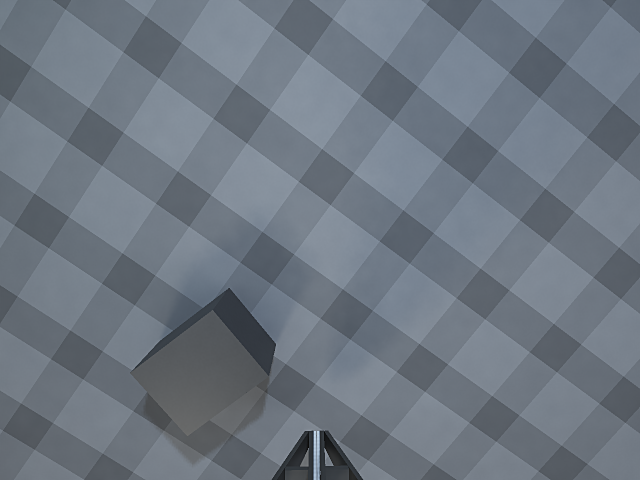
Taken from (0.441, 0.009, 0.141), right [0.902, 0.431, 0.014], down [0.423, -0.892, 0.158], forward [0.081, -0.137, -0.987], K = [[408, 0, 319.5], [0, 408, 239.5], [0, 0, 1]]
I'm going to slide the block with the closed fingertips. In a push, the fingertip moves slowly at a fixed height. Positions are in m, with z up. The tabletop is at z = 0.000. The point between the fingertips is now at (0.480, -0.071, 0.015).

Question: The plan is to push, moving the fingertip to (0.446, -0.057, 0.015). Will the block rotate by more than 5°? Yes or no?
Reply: Yes

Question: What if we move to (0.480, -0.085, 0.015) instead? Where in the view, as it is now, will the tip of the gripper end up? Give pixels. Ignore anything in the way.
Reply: (298, 472)
